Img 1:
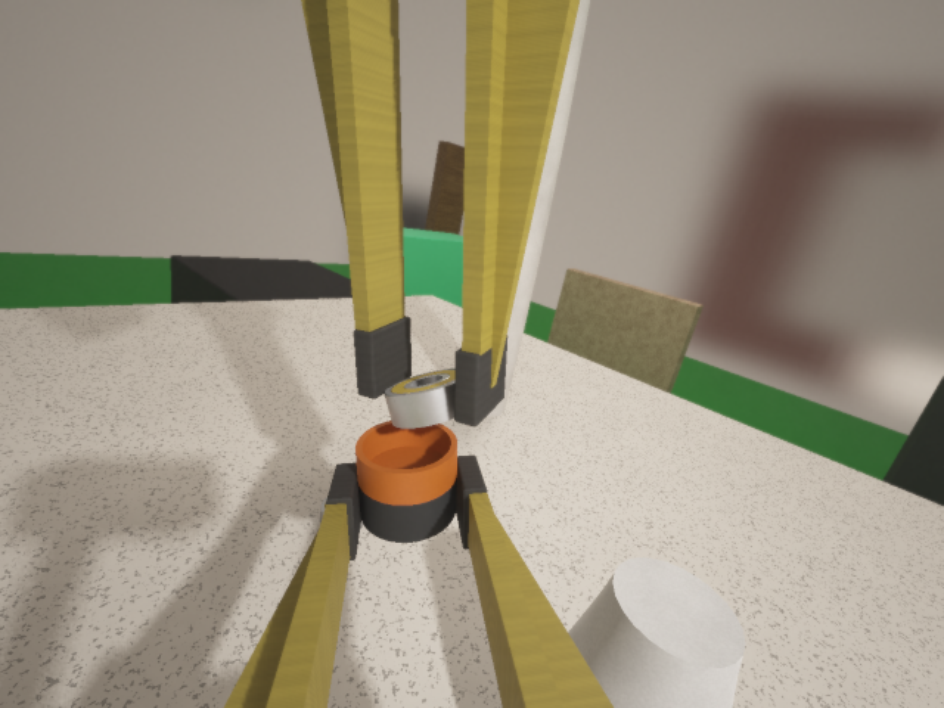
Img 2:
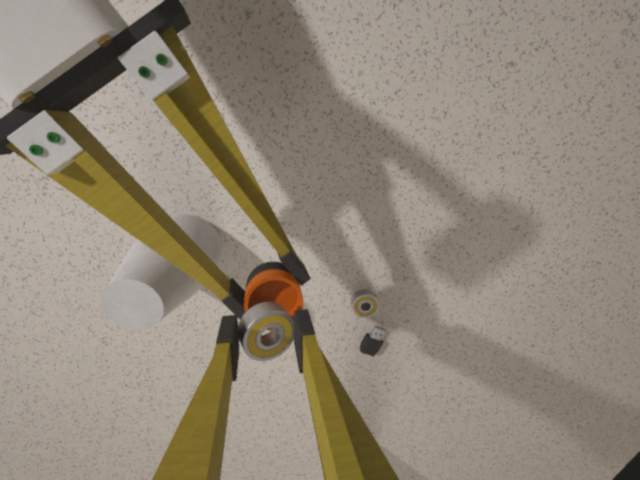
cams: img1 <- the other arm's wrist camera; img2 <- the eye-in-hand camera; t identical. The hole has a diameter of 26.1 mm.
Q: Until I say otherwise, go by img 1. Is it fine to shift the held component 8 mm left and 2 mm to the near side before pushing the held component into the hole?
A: No. Swing the held component's tail end 13° right and 13° to the near side, pivoting on its leading end. Then make that move, and push it straight in.
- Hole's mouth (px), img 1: (407, 443)
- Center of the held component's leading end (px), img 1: (434, 411)
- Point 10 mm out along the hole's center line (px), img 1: (406, 413)
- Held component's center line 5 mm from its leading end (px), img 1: (430, 395)
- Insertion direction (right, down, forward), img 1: [-0.03, 0.93, 0.36]
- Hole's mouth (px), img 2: (274, 304)
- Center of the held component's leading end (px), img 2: (263, 326)
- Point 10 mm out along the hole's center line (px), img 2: (275, 313)
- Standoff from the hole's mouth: 9 mm
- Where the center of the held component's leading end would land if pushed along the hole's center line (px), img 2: (263, 316)
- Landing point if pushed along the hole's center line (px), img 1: (434, 437)
